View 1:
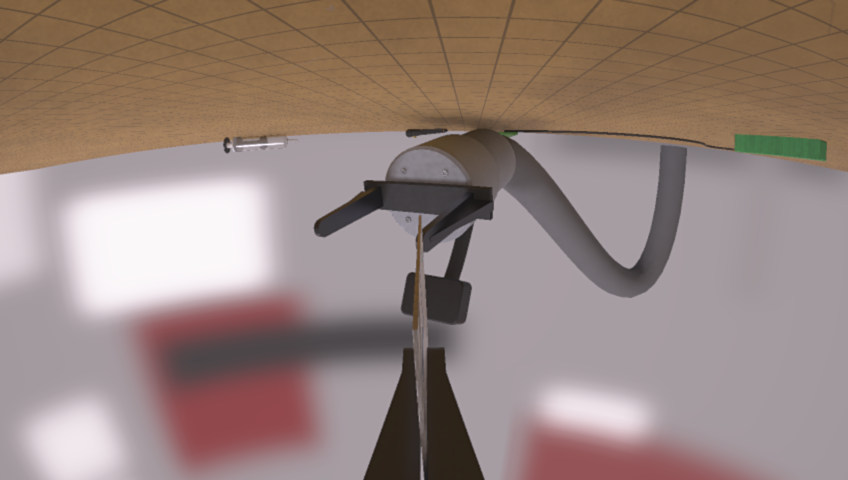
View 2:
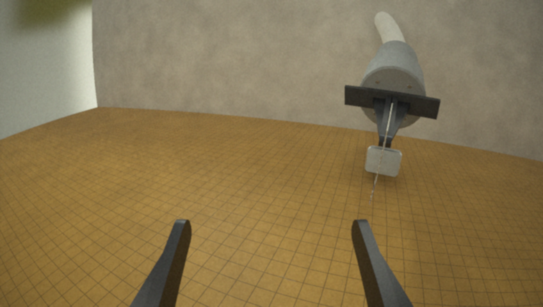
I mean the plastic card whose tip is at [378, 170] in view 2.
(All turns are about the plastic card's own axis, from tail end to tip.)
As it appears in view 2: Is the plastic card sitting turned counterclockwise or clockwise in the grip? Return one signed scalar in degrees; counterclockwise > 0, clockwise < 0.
-3

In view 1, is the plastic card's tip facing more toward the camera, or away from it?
Away

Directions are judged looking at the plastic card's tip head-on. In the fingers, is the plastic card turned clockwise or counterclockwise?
Clockwise

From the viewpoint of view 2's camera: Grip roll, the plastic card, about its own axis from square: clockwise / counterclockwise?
Clockwise
